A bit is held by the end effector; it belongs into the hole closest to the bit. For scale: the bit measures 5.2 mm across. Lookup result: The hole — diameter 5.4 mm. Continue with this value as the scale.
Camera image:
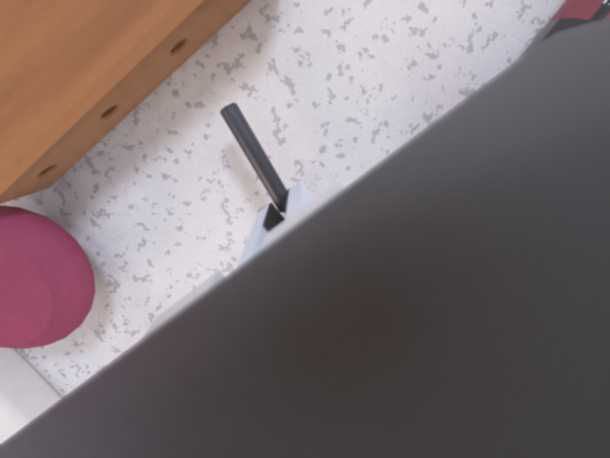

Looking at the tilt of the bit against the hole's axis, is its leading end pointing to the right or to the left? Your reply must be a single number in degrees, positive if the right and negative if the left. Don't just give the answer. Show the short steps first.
Leading end at [227, 106]
30 mm back along its center line: [283, 201]
If it were straight, that would be at [296, 193]
The difference has a component of 15.8 px to the left
At about 3.45 px/mm, that's 15.8 / 3.45 = 4.6 mm
Its back end leans asin(4.6 / 30) = 9° that way, so its leading end points to the right
=> 9
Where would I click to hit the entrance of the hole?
[179, 47]
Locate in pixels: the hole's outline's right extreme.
[187, 40]
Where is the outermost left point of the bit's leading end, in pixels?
[220, 110]
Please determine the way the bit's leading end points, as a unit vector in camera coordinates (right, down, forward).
[-0.49, -0.83, -0.28]
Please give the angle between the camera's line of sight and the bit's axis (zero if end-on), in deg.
84
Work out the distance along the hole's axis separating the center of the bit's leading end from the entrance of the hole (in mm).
17.9
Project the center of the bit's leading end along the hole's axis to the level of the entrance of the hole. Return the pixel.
[179, 47]
